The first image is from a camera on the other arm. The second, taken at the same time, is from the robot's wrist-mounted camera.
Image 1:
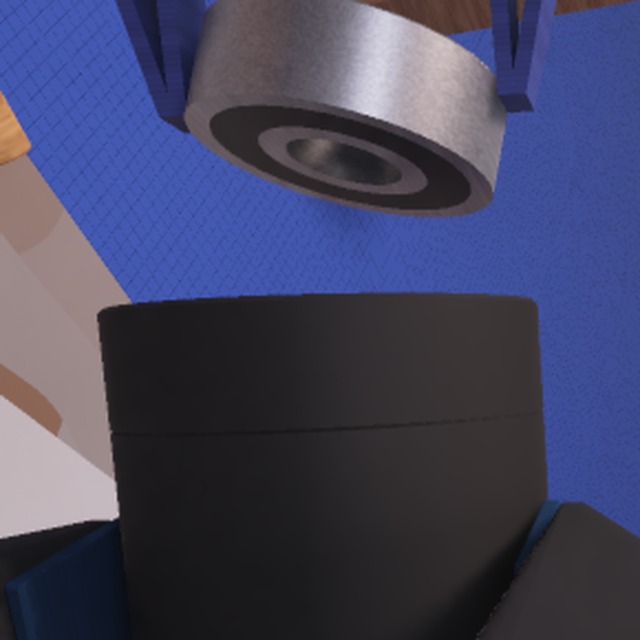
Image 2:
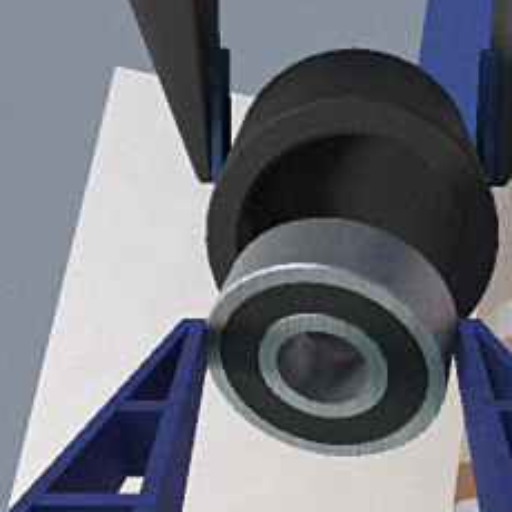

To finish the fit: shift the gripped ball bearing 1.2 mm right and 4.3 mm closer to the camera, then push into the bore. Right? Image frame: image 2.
Not yet. Swing the gripped ball bearing's back end 11 degrees right and 13 degrees closer to the camera, pivoting on its leading end. Then make that move, and guide it straight in.

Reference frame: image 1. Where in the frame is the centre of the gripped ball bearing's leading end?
[344, 162]

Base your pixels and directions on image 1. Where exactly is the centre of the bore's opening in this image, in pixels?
[328, 306]

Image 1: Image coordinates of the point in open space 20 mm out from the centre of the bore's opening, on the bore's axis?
[309, 80]

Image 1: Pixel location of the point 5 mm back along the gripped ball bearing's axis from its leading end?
[353, 112]

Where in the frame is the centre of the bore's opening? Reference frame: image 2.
[351, 243]

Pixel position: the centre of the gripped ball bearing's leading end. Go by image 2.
[339, 318]

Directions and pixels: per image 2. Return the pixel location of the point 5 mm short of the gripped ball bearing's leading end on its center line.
[330, 344]

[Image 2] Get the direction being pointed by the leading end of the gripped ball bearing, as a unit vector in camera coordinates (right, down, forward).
[0.21, -0.58, 0.78]

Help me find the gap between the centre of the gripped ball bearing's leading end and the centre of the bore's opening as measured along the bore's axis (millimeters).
13.5 mm

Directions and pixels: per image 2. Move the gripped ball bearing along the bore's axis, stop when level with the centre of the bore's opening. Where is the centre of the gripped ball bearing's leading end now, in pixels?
[341, 273]

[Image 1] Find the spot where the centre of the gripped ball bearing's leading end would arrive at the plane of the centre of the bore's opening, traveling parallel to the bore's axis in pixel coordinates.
[355, 307]

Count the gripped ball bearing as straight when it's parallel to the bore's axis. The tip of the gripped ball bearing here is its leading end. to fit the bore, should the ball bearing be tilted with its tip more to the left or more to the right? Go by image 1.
right

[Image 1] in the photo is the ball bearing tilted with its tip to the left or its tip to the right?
left
